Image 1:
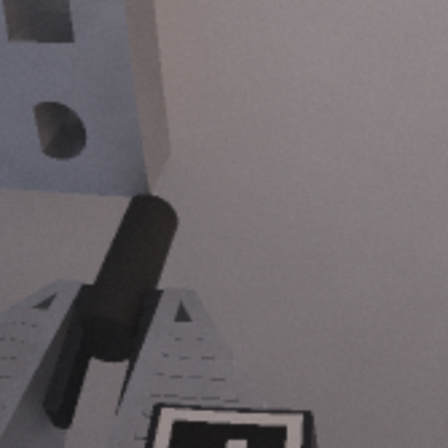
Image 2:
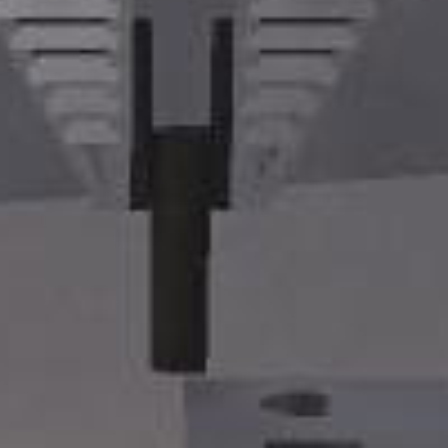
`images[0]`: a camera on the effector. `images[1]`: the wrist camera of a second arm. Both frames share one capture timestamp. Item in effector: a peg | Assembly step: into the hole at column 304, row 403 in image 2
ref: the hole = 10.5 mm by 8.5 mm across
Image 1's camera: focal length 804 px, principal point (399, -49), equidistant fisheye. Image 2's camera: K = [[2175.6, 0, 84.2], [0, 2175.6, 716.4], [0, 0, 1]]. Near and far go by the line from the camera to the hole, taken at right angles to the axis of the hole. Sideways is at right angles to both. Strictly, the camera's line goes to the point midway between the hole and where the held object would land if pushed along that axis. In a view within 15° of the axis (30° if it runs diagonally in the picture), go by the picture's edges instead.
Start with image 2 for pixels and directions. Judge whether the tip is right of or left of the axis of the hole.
Left

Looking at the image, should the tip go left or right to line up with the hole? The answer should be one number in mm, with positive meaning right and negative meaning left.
+14.7

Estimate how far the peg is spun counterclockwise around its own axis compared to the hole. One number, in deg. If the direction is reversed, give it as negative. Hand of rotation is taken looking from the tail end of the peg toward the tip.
0

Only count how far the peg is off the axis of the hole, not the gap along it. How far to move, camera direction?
14.4 mm toward the camera.

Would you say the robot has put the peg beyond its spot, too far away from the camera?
Yes
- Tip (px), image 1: (150, 217)
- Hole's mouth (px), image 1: (56, 131)
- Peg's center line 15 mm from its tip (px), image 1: (127, 275)
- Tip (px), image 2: (185, 366)
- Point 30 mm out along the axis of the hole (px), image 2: (314, 148)
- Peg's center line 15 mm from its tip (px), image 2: (187, 246)
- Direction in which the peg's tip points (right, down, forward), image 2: [0.00, 0.92, 0.38]
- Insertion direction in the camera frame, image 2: [0.00, 0.91, 0.41]
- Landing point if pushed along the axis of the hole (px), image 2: (185, 370)
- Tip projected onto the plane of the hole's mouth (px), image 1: (151, 215)

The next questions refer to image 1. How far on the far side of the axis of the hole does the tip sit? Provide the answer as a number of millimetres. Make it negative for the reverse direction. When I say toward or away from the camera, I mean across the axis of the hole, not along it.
+4.7
